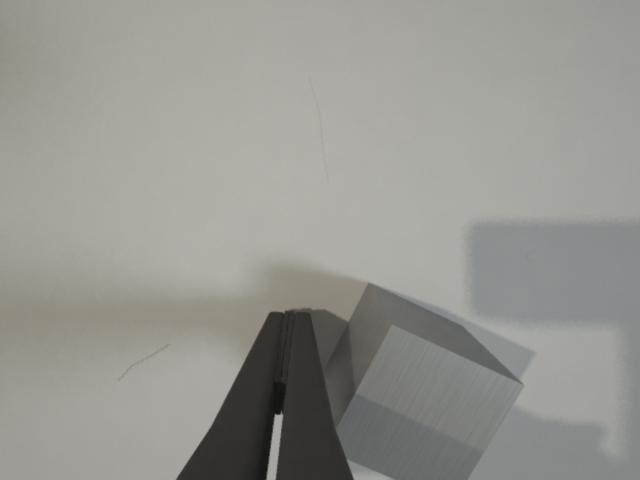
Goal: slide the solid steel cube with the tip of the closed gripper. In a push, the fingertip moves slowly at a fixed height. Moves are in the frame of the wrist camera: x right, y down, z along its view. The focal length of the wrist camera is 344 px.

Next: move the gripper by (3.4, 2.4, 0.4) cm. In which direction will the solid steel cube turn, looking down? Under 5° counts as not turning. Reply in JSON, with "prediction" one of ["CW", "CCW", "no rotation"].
{"prediction": "CCW"}

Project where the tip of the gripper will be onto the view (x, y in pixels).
(385, 388)

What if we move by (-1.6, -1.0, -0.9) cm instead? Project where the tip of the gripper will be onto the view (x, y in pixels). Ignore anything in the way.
(238, 300)
